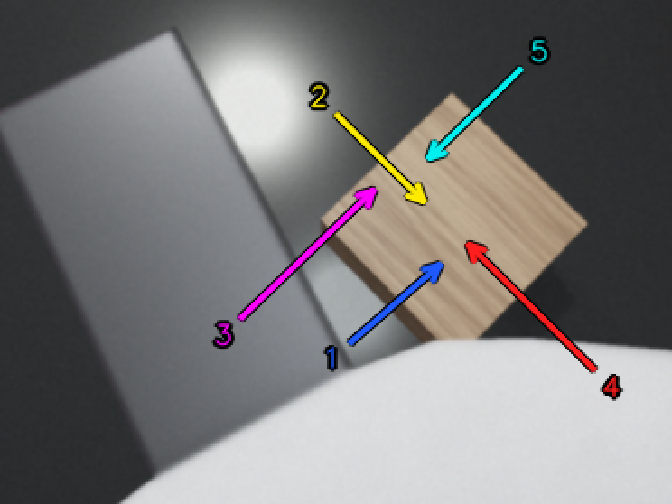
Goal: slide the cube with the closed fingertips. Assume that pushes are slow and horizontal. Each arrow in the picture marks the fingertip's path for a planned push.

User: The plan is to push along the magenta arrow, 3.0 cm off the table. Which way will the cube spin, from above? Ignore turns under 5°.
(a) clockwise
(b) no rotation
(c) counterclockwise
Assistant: a
